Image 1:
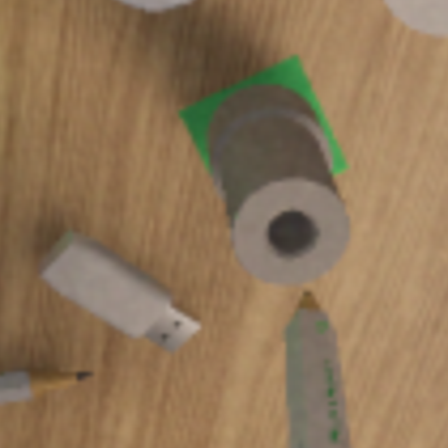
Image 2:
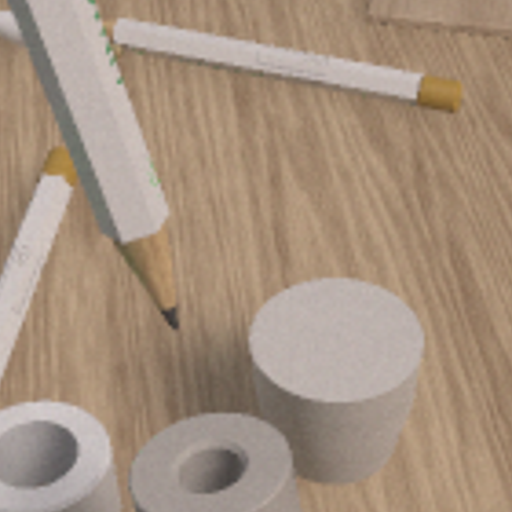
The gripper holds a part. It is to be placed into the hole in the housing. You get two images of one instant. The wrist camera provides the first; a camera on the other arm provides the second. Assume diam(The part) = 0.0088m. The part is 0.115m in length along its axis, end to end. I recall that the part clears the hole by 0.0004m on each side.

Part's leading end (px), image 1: (307, 290)
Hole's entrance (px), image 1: (290, 233)
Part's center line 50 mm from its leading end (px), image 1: (318, 429)
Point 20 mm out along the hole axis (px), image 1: (303, 276)
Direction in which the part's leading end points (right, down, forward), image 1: [0.04, -0.42, 0.91]
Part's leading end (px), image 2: (176, 328)
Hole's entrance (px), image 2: (209, 465)
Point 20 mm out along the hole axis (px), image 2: (184, 361)
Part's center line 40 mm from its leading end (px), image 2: (70, 52)
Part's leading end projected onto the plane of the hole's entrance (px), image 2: (209, 465)
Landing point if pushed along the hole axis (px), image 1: (290, 233)
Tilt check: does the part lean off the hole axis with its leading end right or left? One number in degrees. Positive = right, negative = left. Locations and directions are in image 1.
4
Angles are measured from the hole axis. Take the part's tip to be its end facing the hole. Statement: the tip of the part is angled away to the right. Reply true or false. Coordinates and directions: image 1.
true
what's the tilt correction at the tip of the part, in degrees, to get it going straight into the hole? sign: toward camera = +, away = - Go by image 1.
+5°
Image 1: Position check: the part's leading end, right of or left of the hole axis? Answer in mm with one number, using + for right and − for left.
0
